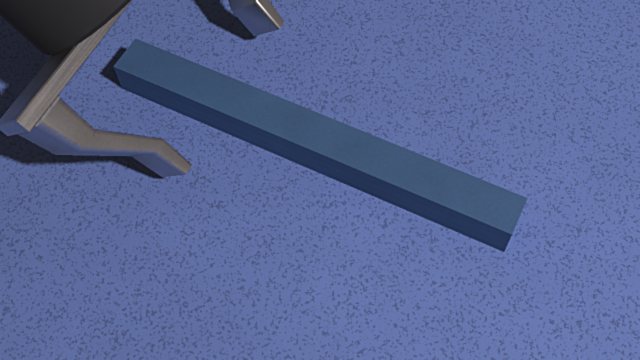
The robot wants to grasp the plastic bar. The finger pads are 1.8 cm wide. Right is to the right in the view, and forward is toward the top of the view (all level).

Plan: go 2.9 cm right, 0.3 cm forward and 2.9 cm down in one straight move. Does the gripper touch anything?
Yes
